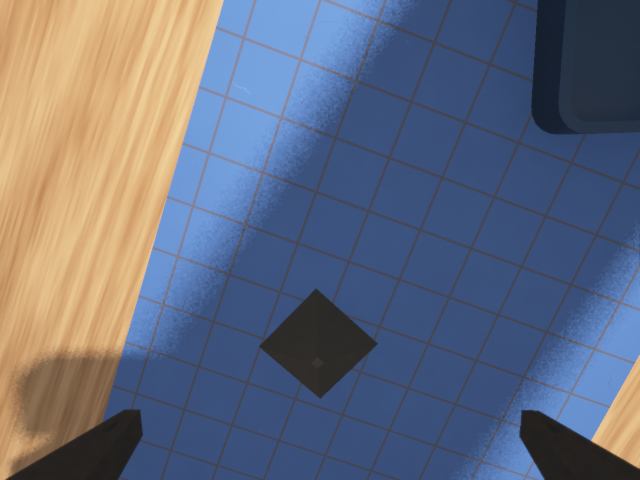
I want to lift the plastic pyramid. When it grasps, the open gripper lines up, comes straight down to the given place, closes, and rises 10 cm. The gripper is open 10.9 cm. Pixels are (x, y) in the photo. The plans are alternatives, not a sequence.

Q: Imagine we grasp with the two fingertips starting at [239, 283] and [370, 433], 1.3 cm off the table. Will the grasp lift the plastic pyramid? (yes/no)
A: no

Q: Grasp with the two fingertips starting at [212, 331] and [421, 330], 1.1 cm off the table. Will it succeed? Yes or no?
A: No
